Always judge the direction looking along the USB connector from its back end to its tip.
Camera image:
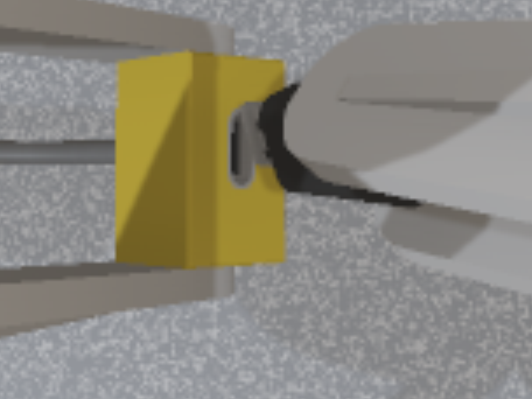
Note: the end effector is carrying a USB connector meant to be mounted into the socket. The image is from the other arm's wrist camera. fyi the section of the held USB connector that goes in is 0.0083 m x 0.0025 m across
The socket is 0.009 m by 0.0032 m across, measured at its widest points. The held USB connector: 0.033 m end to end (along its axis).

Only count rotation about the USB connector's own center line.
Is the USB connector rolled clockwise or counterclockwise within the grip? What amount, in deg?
Clockwise, 31°
